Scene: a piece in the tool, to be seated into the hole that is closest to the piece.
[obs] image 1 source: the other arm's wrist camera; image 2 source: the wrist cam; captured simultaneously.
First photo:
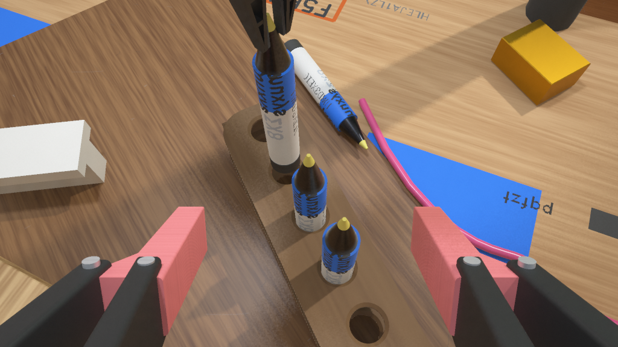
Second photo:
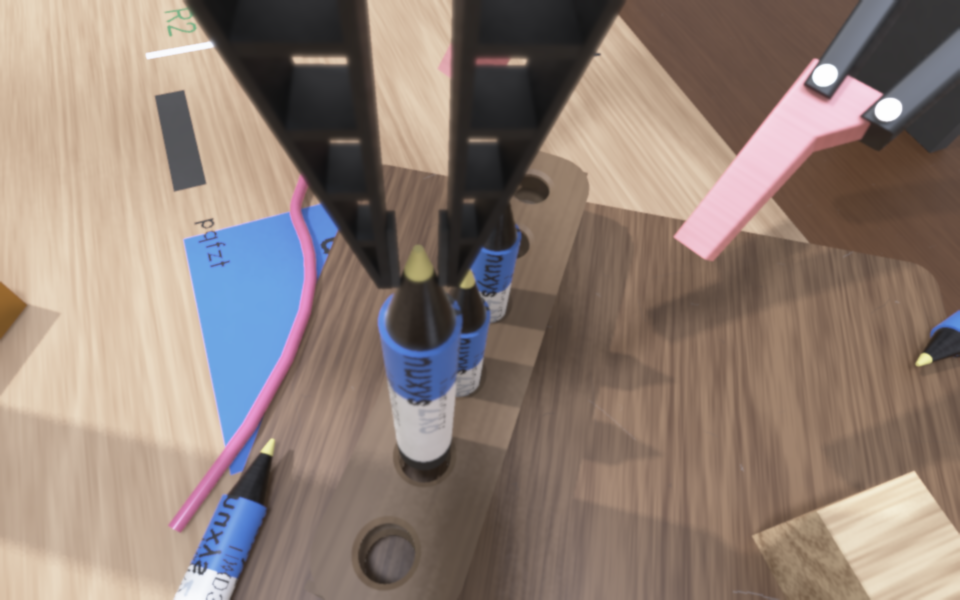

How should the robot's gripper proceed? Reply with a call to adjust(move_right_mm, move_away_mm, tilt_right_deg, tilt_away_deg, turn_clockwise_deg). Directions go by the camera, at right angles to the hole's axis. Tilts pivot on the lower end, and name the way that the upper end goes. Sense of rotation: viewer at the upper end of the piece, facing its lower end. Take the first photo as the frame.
adjust(-0.1, 0.1, 0, 0, 0)
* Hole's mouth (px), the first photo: (286, 169)
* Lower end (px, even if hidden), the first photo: (285, 161)
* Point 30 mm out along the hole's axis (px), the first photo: (283, 145)
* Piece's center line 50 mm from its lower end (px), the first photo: (279, 113)
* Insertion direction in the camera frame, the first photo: [0.01, 0.46, 0.89]
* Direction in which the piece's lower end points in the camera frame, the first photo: [0.02, 0.46, 0.89]
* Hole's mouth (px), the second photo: (424, 454)
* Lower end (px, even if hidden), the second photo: (424, 444)
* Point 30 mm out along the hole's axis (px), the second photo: (423, 427)
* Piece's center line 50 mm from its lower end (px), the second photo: (422, 388)
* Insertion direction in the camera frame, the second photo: [-0.07, 0.52, 0.85]
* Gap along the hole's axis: 11.6 mm
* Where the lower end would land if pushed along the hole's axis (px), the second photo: (424, 454)
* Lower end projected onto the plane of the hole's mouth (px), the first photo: (286, 170)
